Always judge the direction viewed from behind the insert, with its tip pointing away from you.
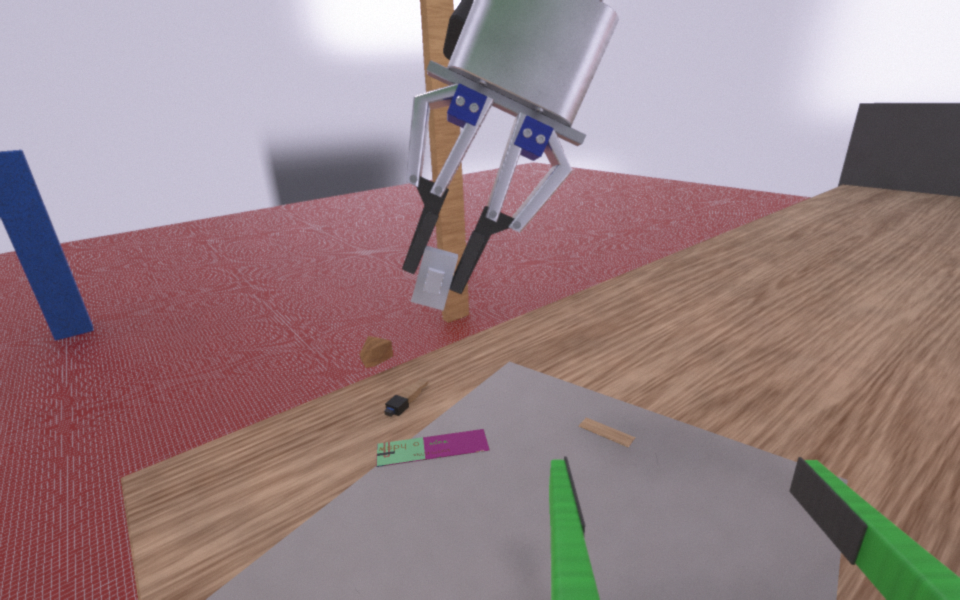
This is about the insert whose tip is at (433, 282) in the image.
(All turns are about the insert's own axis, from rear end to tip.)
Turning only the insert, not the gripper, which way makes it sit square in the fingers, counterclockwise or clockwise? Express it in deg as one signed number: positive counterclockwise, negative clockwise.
8
